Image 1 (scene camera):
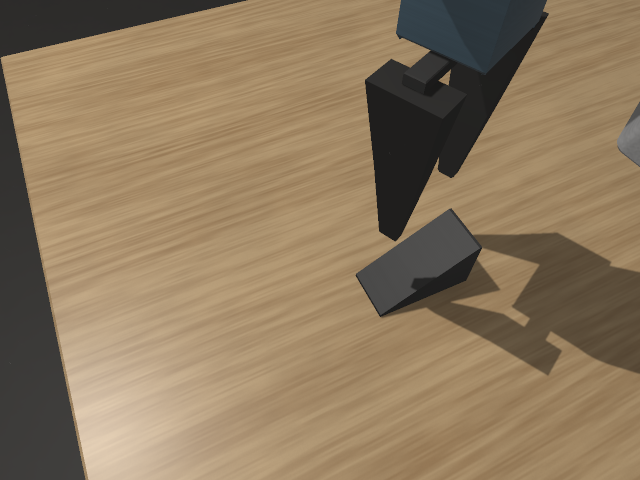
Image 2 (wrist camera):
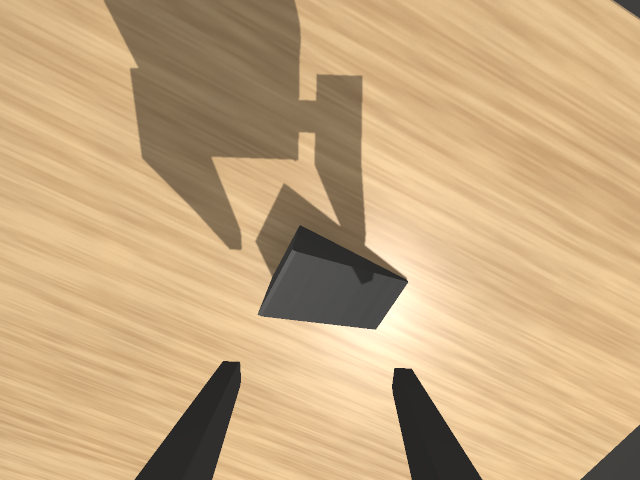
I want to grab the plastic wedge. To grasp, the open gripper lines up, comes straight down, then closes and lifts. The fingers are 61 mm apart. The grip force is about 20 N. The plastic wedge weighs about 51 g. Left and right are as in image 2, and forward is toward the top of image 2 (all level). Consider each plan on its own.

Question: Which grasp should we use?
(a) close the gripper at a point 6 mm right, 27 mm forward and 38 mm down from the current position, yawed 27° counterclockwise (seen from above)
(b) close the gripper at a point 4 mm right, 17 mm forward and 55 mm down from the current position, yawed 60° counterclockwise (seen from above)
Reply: (b)

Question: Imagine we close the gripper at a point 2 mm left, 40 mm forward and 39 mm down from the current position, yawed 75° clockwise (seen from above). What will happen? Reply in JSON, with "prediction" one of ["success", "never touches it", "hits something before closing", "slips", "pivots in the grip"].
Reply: {"prediction": "hits something before closing"}

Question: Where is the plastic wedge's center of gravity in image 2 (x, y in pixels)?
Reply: (324, 281)

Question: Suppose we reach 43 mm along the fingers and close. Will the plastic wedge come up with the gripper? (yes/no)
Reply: no

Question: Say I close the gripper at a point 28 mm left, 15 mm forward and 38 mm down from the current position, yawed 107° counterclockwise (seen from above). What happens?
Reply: It slips out as the fingers close.

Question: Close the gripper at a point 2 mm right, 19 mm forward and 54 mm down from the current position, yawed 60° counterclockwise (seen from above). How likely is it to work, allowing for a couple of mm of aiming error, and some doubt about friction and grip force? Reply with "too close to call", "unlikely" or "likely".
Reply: likely

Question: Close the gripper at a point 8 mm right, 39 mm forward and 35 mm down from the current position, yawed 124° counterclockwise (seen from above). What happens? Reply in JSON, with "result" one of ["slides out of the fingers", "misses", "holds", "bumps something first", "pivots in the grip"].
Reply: {"result": "slides out of the fingers"}

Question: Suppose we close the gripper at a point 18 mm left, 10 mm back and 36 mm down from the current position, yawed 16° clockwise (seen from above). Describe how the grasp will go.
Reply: The fingers miss it, and close on air.

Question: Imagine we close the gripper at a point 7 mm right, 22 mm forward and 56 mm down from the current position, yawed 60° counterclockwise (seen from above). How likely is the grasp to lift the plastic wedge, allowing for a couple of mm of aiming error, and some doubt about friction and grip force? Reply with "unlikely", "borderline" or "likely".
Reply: likely

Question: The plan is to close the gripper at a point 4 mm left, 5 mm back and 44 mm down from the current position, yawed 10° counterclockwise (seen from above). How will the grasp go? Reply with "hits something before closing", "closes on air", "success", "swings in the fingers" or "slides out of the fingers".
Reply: slides out of the fingers

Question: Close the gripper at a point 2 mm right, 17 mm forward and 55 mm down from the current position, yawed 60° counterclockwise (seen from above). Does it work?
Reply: Yes

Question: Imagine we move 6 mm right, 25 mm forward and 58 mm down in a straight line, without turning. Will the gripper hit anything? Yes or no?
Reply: Yes

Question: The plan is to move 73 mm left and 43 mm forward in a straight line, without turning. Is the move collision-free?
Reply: Yes
